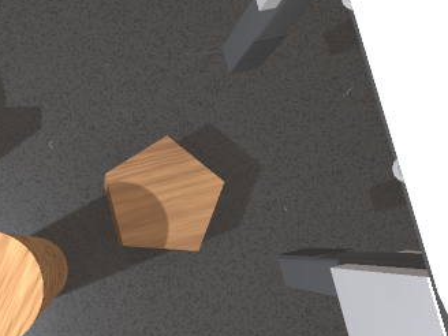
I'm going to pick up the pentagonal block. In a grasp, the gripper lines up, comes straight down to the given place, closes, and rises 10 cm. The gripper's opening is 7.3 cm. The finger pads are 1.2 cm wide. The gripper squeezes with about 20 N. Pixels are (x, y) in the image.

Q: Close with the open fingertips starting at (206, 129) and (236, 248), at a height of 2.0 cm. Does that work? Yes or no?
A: No
